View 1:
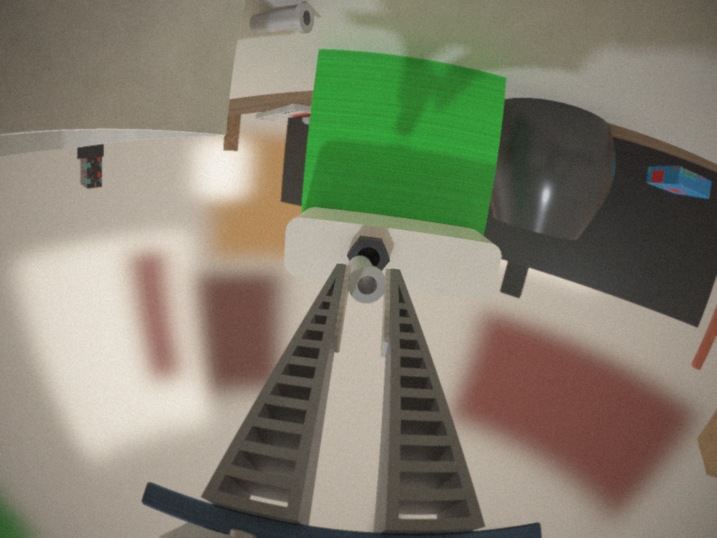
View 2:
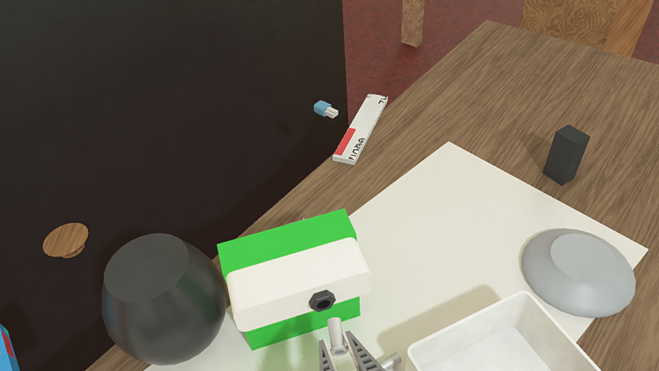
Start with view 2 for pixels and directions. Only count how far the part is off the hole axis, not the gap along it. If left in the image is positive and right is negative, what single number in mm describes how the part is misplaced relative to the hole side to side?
-3.1 mm
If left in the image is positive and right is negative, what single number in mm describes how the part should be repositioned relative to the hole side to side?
+3.1 mm
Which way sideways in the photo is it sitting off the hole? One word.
right
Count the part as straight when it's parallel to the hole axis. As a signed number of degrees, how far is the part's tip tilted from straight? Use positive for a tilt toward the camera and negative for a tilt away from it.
+3.5°
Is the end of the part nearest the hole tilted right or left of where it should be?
right
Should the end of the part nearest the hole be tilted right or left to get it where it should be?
left
